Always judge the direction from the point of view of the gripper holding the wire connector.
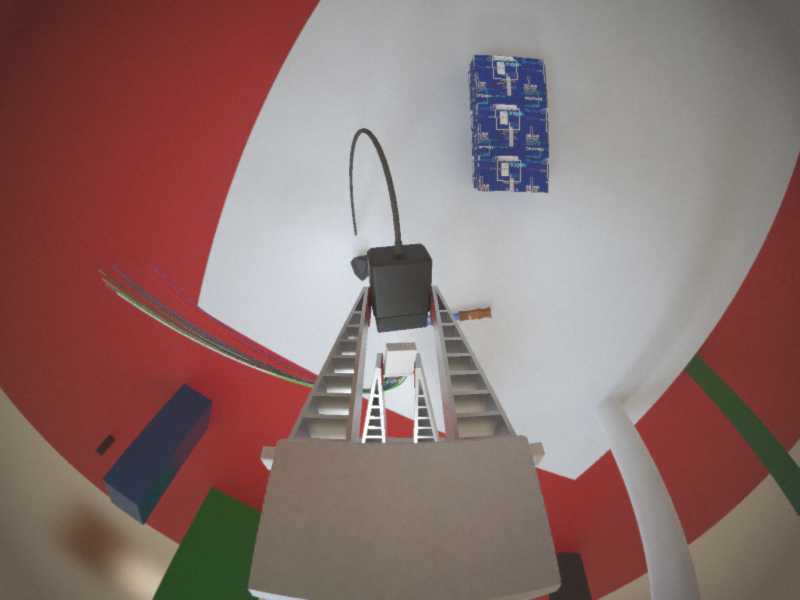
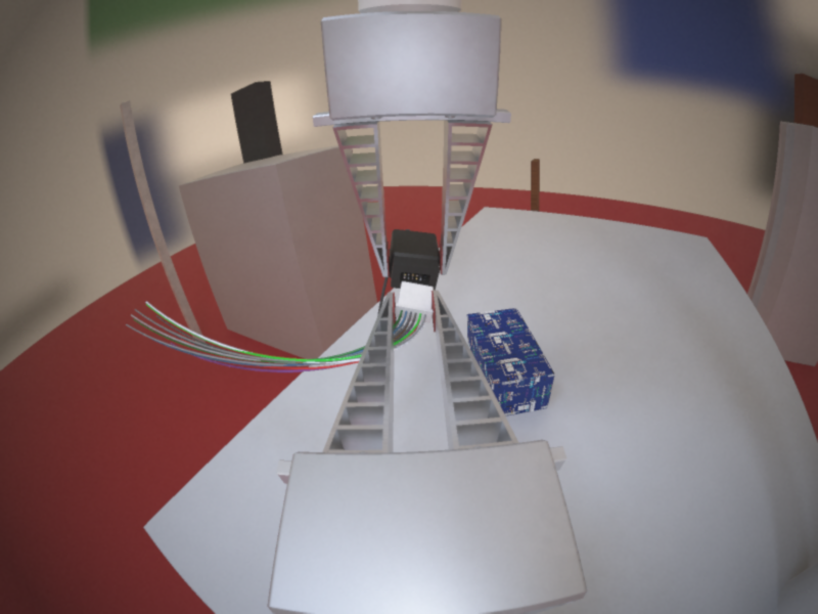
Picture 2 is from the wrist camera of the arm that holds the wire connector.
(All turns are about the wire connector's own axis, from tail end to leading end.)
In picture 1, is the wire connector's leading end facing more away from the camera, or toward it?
toward
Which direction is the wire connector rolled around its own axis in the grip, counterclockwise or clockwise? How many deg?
clockwise, 11°
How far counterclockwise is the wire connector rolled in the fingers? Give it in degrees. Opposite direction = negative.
-11
